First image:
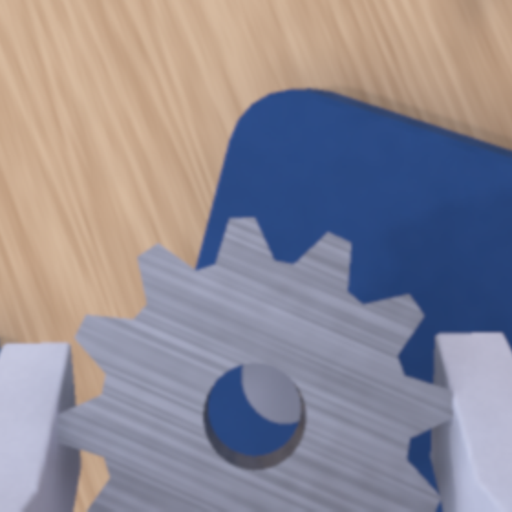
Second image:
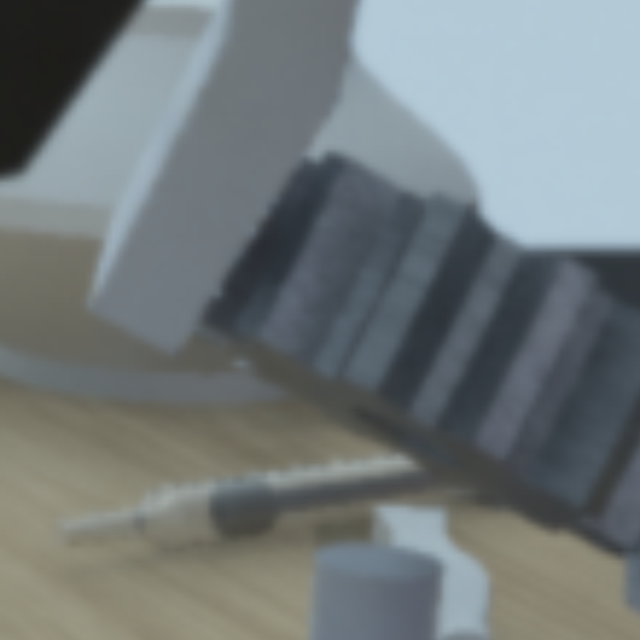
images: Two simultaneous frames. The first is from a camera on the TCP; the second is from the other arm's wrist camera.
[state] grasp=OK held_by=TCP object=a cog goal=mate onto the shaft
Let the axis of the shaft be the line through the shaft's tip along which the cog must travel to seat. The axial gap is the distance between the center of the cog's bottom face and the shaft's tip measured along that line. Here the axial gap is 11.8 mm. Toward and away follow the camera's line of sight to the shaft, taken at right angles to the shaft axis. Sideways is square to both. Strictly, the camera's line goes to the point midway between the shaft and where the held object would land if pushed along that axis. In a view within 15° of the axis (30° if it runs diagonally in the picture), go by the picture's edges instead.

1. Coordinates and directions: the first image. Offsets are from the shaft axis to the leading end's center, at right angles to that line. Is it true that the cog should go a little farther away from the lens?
Yes
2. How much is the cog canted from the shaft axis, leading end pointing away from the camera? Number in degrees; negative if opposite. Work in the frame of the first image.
28
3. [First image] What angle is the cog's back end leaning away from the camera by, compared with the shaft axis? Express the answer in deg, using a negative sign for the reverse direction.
-28
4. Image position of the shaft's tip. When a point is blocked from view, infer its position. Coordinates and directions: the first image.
(280, 380)
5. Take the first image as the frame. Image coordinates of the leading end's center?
(254, 407)
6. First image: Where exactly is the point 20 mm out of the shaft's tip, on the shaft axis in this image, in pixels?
(216, 417)
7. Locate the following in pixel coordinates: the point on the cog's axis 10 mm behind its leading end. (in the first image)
(254, 412)
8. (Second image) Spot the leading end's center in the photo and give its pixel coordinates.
(407, 438)
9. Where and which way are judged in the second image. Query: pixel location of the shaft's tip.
(379, 560)
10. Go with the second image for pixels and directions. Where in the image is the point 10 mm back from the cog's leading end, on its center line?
(456, 341)
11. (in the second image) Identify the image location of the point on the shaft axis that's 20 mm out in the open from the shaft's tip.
(396, 347)
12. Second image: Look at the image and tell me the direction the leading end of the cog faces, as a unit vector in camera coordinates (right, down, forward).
[-0.46, 0.88, 0.08]
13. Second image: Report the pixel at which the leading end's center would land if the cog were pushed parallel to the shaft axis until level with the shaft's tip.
(396, 563)
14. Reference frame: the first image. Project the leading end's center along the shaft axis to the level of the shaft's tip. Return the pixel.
(290, 386)
